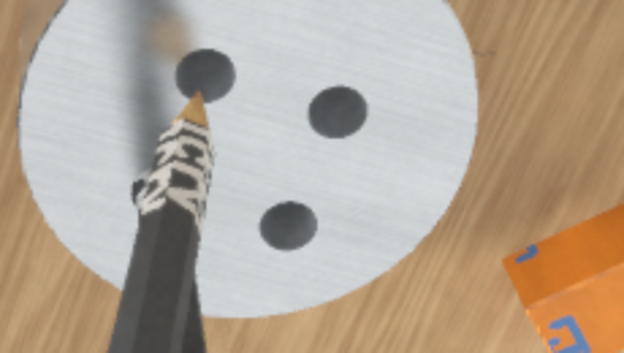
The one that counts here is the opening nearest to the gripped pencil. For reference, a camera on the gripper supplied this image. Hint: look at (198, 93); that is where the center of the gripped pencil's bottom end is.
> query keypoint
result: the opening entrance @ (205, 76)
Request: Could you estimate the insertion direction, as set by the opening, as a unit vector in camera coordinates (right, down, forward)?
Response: [0.00, -0.40, 0.92]

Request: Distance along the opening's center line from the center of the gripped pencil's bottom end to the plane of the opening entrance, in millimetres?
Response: 2.6 mm

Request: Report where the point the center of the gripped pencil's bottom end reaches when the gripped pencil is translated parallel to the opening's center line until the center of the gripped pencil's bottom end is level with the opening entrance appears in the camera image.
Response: (197, 85)

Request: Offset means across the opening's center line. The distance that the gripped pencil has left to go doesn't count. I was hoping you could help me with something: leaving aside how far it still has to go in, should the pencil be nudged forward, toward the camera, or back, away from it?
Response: forward

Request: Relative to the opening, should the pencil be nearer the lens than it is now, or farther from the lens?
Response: Nearer

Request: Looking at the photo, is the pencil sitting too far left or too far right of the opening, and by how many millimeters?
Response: Too far left, 1.4 mm

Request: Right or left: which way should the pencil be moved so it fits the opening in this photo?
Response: right

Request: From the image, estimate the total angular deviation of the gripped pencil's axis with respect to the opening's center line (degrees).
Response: 11°
